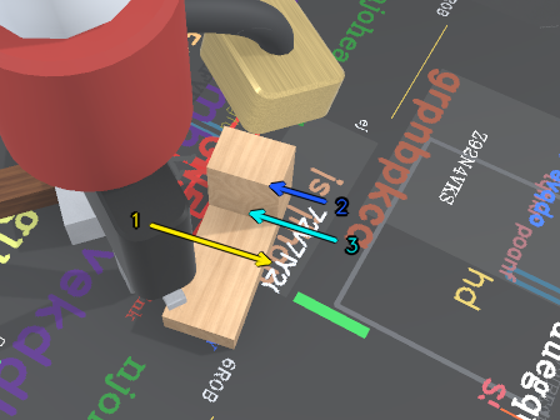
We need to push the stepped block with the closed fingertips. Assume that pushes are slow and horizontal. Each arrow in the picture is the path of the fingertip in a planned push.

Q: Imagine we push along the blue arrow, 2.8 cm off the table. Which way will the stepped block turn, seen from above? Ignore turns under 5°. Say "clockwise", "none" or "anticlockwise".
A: anticlockwise
